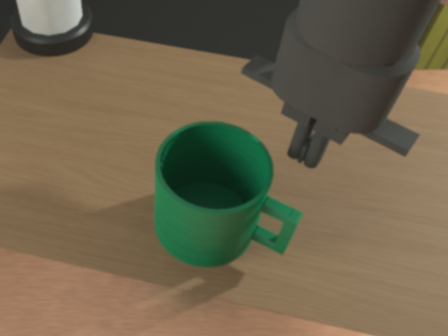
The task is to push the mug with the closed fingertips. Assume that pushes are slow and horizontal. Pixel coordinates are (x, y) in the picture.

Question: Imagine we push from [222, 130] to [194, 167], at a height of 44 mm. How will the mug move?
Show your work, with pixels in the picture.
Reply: In the picture, it goes mostly down.
The center of mass is at [214, 204]. Projected to the push's height, it's at [215, 195].
The push's line passes left of the center of mass.
Pushing down, left of the center of mass, turns it counterclockwise.
Answer: It slides, and turns counterclockwise by about 20° (seen from above).
